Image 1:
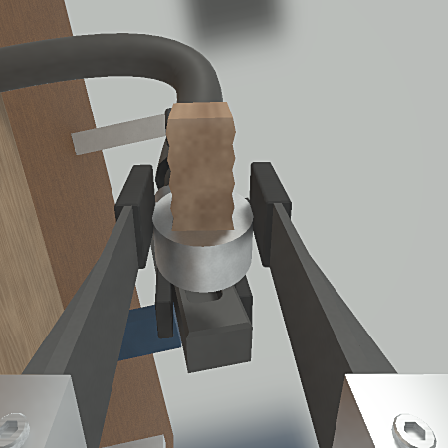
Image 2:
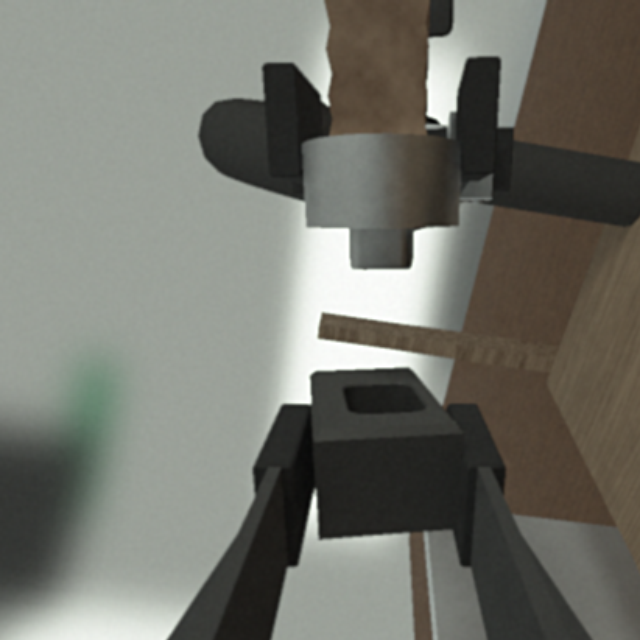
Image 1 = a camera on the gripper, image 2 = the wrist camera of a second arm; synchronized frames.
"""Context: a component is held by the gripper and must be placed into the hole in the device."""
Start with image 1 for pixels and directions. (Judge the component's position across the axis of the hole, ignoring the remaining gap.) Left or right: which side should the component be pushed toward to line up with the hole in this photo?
left
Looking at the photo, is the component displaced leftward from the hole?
No
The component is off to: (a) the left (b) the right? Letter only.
b
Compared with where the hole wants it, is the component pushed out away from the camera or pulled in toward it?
Pulled in
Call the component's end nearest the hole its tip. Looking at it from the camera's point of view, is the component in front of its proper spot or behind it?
front
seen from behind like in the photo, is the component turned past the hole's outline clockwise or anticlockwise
clockwise
